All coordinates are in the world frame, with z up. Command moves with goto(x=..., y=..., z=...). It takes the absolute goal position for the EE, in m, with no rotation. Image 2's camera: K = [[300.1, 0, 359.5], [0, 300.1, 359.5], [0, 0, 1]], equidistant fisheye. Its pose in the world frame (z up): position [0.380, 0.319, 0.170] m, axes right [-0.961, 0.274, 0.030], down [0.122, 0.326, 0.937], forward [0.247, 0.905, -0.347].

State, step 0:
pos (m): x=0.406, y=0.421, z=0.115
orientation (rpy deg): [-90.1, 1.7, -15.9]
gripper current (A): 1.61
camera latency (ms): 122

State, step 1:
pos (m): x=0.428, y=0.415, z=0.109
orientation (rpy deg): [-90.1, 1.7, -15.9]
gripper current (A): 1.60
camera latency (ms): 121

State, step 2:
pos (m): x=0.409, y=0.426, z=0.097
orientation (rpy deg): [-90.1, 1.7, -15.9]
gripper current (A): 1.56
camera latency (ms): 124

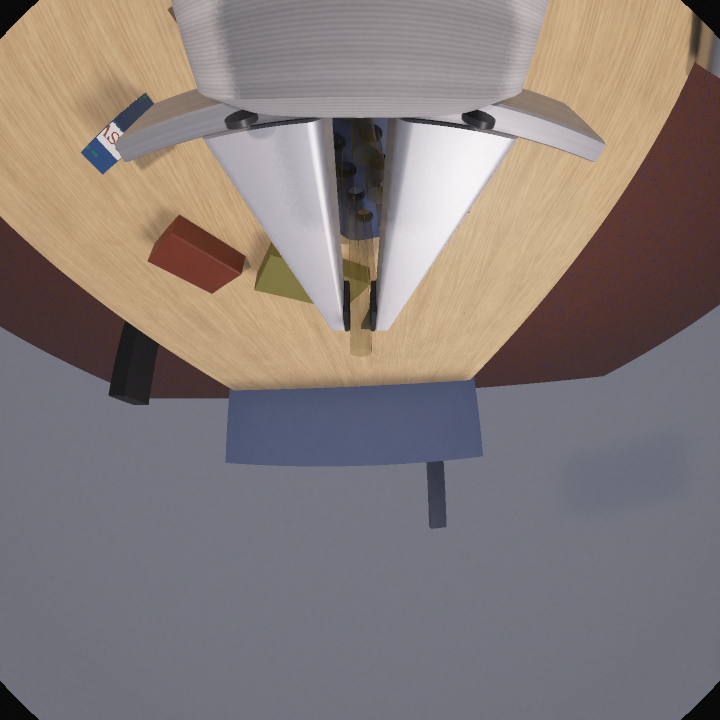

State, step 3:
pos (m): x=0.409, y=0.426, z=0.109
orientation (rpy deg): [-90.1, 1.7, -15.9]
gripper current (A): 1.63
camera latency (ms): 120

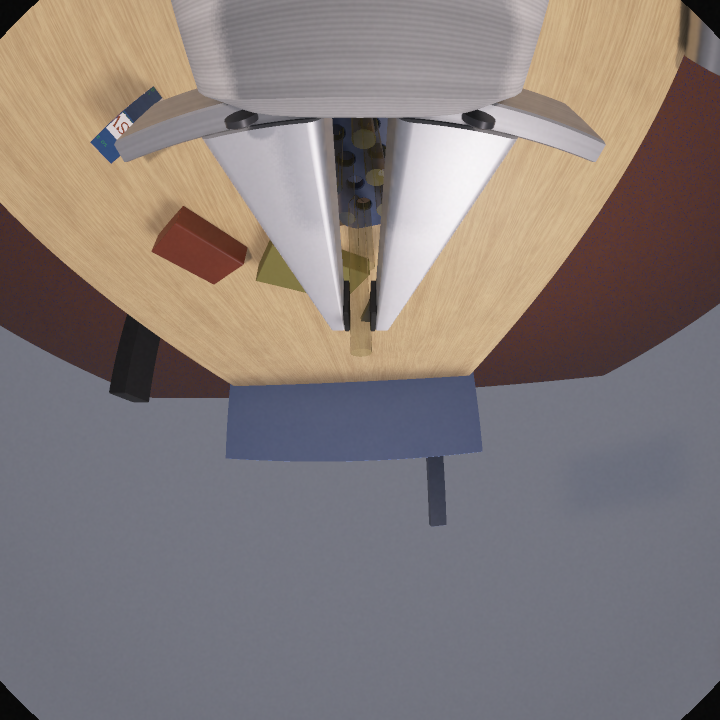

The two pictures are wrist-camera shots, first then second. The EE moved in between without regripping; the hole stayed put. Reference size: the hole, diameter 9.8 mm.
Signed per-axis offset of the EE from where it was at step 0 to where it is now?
x=0.003, y=0.005, z=-0.006
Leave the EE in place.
goto(x=0.409, y=0.426, z=0.109)
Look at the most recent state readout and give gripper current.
1.63 A
